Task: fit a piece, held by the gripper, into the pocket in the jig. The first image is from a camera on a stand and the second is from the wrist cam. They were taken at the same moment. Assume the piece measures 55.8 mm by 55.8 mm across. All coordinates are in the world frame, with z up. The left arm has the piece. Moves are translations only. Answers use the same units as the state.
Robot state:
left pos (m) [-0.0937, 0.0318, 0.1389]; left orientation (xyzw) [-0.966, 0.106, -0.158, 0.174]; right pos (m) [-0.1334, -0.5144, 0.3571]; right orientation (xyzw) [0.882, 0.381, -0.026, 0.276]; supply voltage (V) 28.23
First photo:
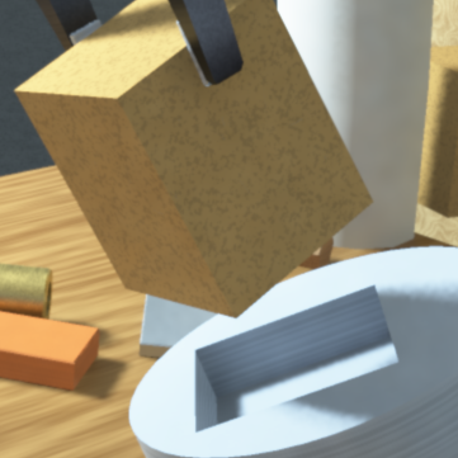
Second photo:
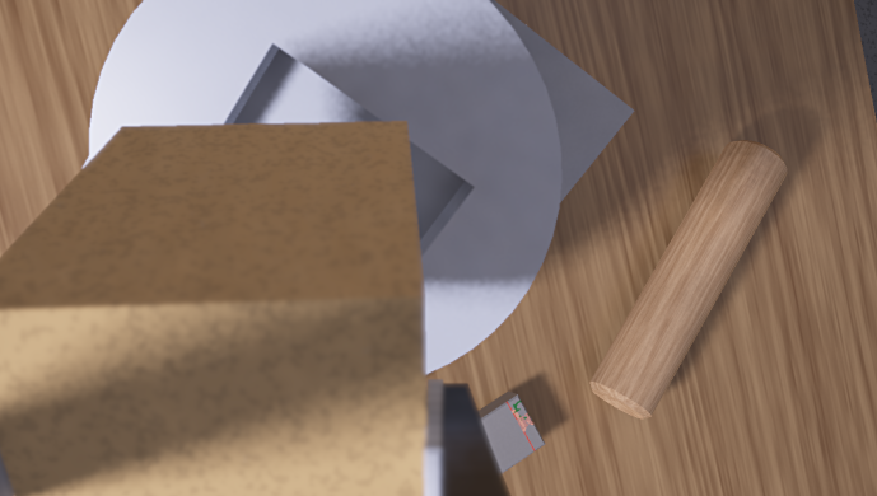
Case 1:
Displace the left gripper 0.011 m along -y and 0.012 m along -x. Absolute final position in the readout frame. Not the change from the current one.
[-0.1057, 0.0208, 0.1389]
